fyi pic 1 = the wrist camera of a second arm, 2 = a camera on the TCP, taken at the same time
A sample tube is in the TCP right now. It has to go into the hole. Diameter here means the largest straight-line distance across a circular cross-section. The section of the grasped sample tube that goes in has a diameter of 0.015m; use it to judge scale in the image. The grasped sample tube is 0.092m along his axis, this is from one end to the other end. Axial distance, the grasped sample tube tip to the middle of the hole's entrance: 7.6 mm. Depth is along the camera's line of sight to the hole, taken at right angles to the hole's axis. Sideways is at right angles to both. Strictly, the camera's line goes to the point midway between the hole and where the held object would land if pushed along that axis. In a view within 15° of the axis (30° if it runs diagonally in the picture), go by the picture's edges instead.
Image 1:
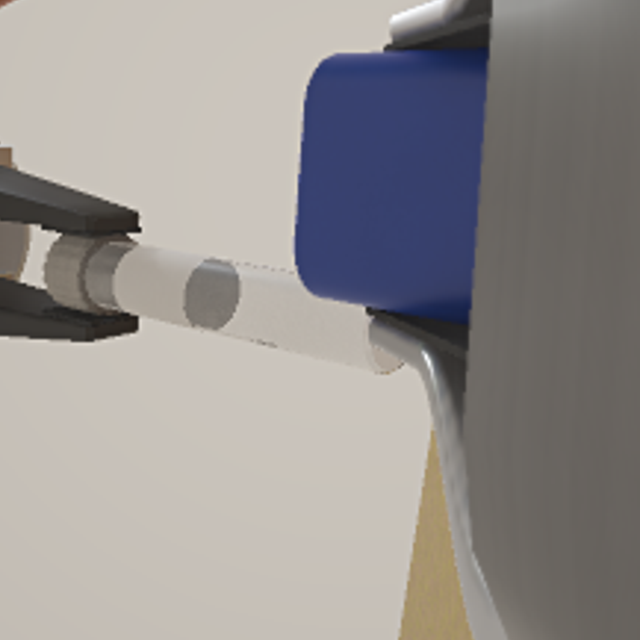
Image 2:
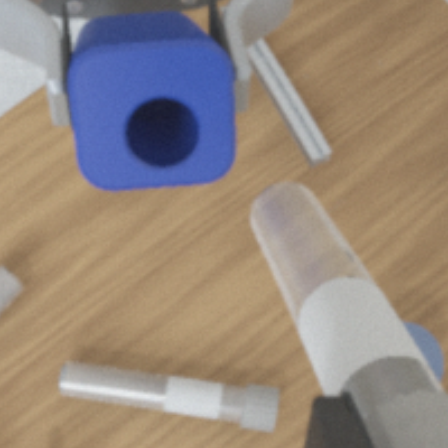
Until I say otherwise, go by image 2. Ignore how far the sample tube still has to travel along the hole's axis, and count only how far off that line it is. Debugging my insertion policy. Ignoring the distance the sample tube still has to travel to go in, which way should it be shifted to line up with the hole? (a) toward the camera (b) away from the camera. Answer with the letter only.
a
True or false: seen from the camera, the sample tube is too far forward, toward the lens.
False
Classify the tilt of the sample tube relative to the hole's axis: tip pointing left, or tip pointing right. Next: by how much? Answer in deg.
0 degrees
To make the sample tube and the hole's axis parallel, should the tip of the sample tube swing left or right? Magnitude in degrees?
0 degrees
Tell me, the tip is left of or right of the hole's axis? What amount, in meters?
Right, 0.016 m
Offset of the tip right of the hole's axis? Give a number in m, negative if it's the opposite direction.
+0.016
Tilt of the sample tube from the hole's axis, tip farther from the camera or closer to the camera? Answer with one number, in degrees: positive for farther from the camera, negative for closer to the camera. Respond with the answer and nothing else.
0
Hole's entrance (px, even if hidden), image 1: [380, 189]
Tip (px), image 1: [395, 331]
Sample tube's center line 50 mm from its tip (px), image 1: [199, 291]
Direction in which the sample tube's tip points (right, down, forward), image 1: [0.78, 0.05, -0.63]
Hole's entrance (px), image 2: [163, 133]
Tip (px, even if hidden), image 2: [284, 213]
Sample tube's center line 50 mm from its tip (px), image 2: [351, 332]
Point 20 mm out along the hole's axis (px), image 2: [171, 161]
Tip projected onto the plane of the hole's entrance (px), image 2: [276, 201]
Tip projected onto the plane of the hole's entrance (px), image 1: [432, 338]
